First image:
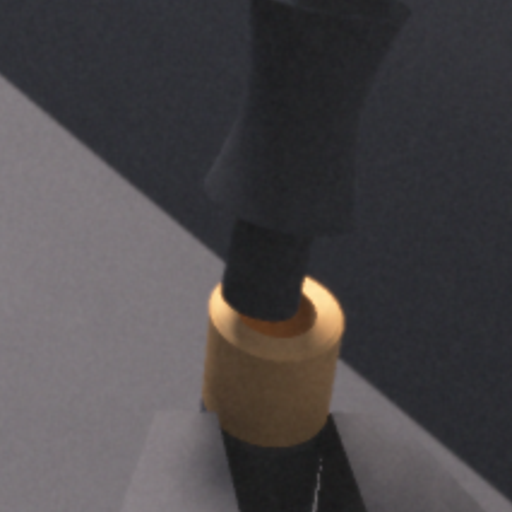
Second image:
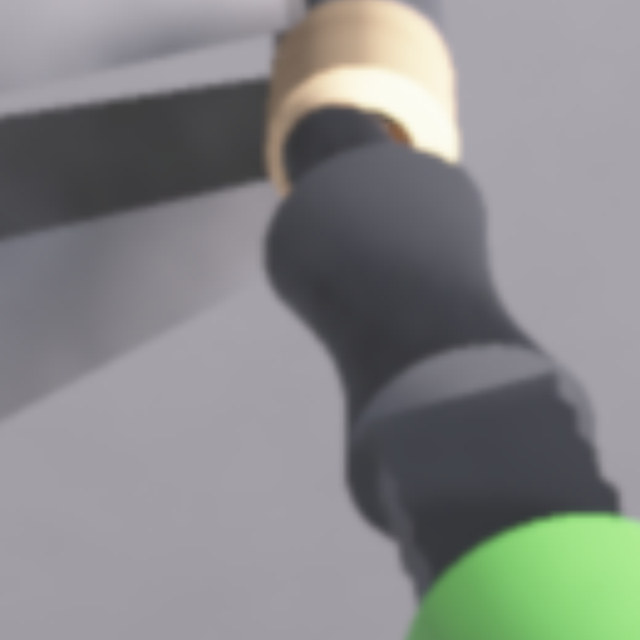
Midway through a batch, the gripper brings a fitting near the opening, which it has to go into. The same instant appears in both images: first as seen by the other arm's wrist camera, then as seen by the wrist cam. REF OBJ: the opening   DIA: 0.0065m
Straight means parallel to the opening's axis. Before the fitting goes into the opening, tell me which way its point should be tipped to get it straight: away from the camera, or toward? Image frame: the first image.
Away
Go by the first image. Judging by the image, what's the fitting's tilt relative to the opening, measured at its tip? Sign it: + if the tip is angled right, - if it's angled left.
-5°
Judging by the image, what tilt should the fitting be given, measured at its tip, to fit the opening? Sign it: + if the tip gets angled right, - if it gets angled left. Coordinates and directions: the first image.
5°
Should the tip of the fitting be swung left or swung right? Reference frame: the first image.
It should be swung right.
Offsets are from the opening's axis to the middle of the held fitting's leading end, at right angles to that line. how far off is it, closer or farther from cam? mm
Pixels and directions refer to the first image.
closer, 2 mm
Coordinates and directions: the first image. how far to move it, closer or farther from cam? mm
farther, 2 mm
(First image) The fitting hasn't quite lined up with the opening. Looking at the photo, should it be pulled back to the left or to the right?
It should be pulled back to the right.
